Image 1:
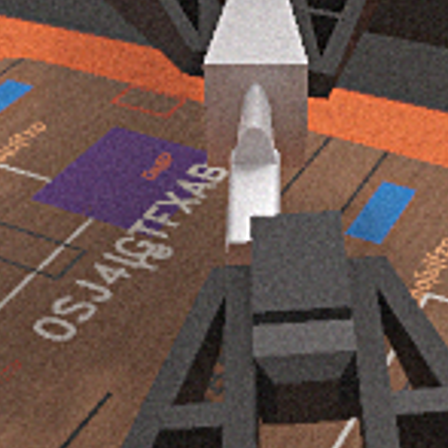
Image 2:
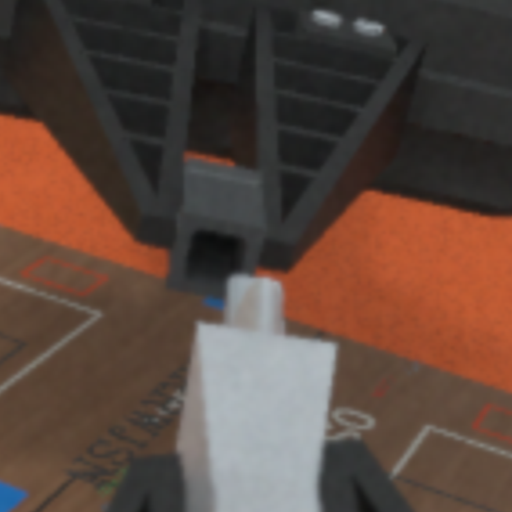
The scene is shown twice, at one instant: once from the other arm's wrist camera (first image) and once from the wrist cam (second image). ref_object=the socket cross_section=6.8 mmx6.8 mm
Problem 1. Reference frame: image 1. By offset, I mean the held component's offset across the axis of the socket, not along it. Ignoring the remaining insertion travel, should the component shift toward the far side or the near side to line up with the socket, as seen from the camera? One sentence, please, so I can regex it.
It should shift toward the near side.
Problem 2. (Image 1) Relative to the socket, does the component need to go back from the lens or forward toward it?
Forward toward the lens, 4 mm.
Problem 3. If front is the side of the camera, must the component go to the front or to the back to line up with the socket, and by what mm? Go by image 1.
To the front, 4 mm.
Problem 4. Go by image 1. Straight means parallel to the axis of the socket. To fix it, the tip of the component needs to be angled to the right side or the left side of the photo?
It needs to be angled to the right side.
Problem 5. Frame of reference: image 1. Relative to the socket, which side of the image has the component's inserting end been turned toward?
Left
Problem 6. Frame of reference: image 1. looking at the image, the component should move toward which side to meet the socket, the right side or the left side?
the right side
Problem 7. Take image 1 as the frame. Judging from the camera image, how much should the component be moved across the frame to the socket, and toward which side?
5 mm toward the right
